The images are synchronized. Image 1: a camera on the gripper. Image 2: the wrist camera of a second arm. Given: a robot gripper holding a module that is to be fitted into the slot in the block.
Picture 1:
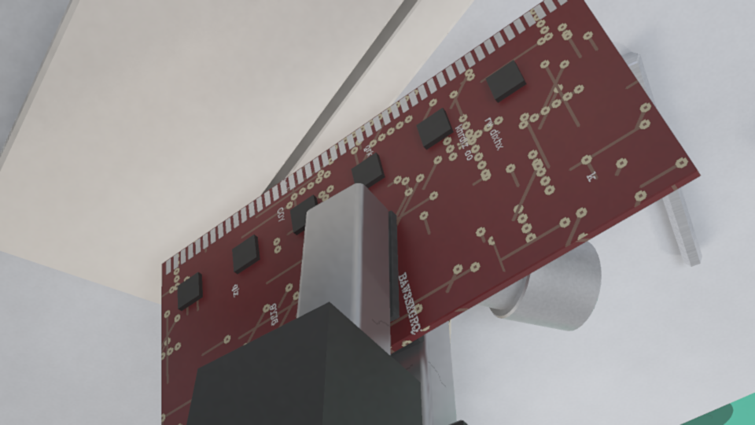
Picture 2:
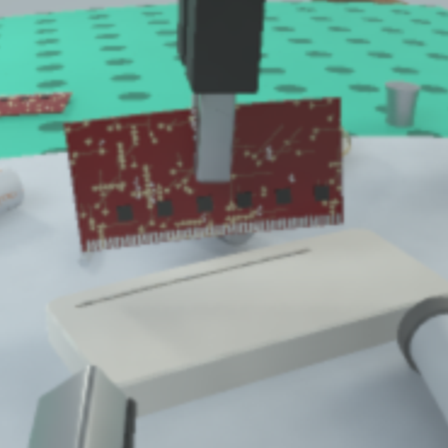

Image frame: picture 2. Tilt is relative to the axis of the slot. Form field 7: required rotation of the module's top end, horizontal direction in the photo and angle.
Right, 4°
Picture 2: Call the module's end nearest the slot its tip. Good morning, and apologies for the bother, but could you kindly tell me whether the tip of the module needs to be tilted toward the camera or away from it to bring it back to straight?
Away
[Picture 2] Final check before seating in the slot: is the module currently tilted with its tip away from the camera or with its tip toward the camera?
It is tilted with its tip 5° toward the camera.
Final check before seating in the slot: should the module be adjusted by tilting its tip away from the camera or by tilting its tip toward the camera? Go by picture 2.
It should be adjusted by tilting its tip 5° away from the camera.
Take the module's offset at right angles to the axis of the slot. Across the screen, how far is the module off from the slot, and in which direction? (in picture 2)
5 mm to the right
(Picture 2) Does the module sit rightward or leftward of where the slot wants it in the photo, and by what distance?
Rightward, 5 mm
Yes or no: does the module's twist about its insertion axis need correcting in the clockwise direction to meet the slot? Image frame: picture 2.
No
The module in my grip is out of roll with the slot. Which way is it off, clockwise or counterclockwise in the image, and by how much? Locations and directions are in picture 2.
Clockwise, by 20°.
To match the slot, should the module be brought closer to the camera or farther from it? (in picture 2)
Closer
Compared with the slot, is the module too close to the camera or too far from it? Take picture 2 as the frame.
Too far
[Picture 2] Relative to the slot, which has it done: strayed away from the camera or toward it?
away
